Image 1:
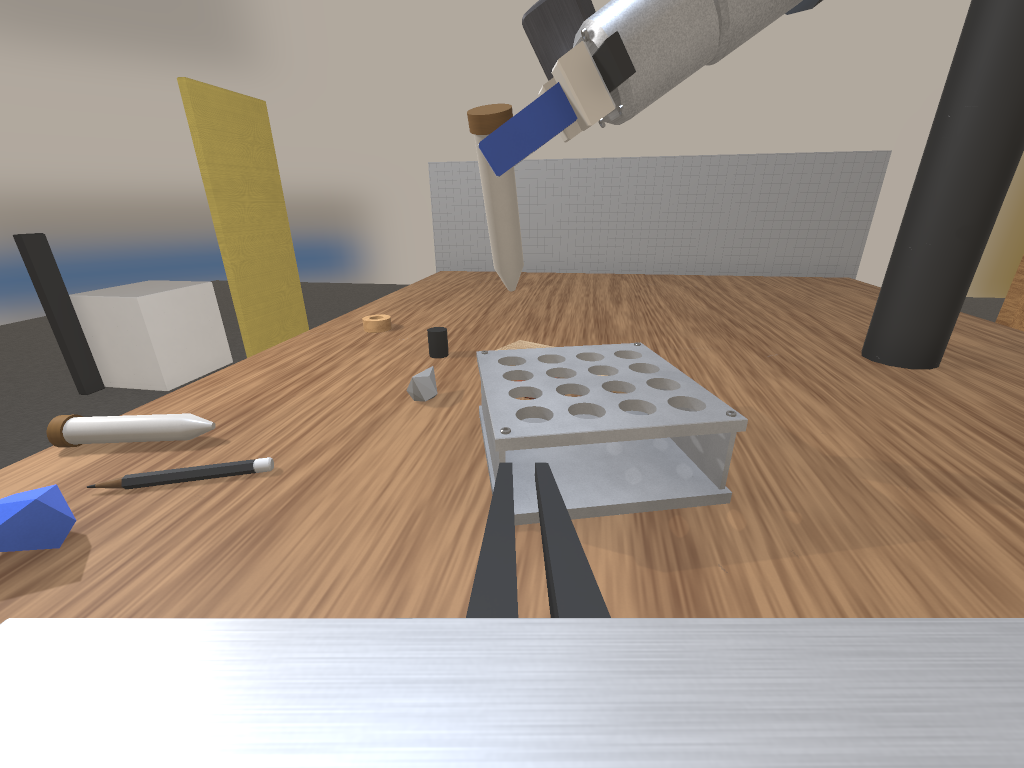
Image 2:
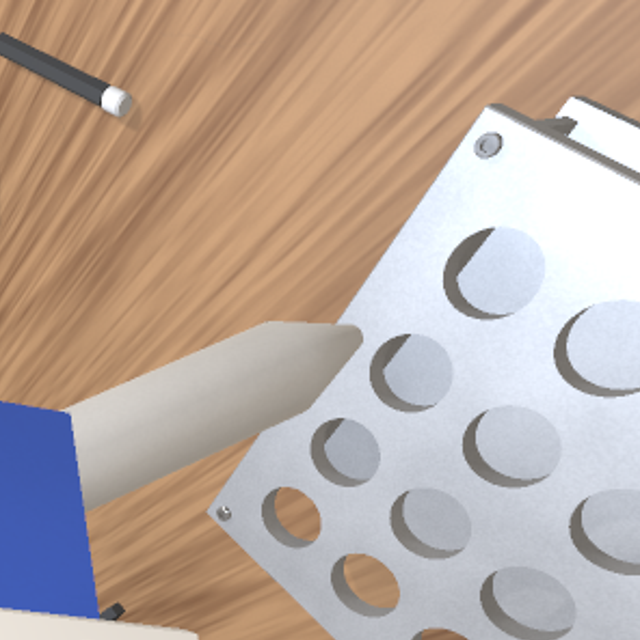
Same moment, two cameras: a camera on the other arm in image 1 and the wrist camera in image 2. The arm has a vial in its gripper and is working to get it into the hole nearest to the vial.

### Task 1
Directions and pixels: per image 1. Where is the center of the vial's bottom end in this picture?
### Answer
(511, 289)
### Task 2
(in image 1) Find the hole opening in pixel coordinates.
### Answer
(512, 361)
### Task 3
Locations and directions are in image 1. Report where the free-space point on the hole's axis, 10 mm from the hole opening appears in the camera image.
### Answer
(511, 346)
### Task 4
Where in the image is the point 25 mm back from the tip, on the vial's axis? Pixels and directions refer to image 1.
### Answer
(507, 251)
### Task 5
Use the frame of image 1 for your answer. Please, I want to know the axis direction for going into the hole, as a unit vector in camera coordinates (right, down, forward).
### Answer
[0.01, 0.92, 0.38]
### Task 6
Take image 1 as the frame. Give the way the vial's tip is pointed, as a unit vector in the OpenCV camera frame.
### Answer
[0.11, 0.73, 0.67]
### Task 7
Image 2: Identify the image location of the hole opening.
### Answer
(491, 274)
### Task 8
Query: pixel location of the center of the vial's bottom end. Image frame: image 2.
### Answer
(353, 336)
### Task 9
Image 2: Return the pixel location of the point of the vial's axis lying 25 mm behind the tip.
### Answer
(239, 387)
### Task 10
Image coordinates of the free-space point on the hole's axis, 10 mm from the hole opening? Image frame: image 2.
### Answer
(469, 282)
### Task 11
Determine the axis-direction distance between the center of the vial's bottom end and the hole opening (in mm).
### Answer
48.3 mm
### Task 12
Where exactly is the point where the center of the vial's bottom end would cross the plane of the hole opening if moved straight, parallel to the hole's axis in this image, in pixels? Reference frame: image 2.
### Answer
(475, 292)
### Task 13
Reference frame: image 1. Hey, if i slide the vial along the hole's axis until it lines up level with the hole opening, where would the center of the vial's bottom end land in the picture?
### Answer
(512, 363)
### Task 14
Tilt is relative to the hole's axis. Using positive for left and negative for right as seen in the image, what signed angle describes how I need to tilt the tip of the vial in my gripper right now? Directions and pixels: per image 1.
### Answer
6°
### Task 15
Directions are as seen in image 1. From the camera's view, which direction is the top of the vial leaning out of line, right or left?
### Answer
Left
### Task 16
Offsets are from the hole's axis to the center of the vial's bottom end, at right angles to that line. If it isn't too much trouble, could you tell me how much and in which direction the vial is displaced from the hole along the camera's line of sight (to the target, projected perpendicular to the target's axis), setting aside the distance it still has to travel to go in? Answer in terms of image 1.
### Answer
4.5 mm toward the camera
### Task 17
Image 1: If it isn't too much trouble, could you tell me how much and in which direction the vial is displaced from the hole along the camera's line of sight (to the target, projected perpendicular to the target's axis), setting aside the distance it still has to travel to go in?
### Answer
4.5 mm toward the camera
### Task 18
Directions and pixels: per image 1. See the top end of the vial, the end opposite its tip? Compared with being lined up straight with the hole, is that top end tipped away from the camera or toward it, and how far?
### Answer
Toward the camera, 20 degrees.
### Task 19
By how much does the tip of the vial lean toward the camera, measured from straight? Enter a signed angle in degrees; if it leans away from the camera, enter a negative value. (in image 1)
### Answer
-20°
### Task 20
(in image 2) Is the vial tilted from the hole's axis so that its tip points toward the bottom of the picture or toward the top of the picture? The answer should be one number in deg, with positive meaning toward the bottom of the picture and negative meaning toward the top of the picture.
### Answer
-4
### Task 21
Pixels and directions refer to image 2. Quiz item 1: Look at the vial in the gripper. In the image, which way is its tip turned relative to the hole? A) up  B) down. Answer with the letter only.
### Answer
A
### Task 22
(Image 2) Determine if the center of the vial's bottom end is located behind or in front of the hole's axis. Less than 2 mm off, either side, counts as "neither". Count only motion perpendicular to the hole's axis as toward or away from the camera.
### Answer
Behind
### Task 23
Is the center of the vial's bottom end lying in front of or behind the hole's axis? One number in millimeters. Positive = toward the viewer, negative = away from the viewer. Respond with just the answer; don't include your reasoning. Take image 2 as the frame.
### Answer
-3.9
